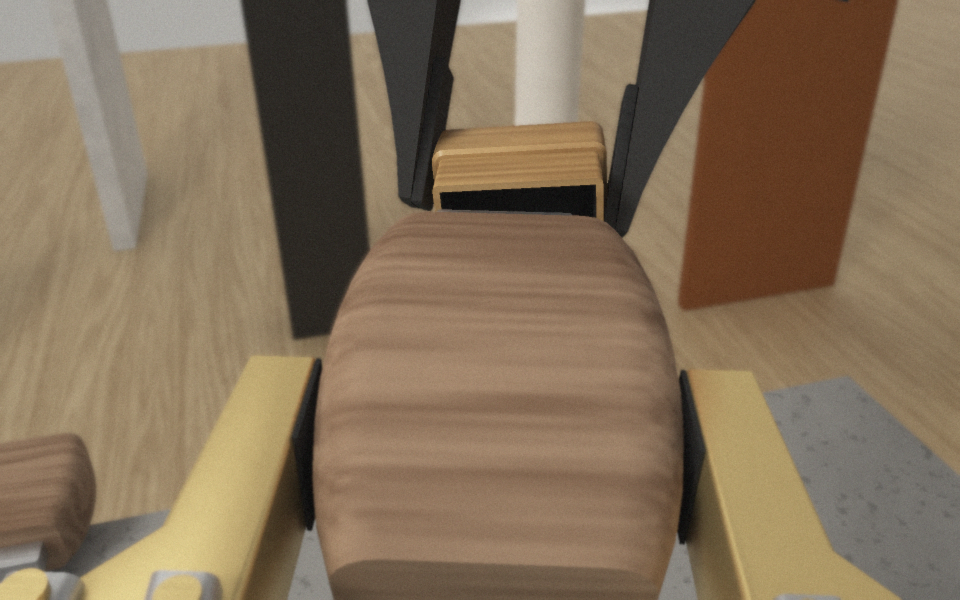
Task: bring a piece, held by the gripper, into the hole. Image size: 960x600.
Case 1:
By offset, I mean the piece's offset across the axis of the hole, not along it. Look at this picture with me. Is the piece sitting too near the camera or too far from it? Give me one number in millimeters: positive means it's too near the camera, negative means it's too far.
-1.5 mm
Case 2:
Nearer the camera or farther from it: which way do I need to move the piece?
Nearer the camera.
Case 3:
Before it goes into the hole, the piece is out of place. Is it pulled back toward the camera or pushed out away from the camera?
Pushed out
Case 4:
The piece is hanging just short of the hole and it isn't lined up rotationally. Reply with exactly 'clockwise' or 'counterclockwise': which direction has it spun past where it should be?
clockwise
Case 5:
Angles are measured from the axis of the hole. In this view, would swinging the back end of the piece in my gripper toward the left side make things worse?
No
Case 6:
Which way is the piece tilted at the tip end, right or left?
Left
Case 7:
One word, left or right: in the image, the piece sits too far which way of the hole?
left
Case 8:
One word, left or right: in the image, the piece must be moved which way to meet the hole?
right
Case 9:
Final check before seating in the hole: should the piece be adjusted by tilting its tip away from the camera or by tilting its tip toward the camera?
It should be adjusted by tilting its tip 13° away from the camera.
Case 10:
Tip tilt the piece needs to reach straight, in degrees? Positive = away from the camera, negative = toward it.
+13°
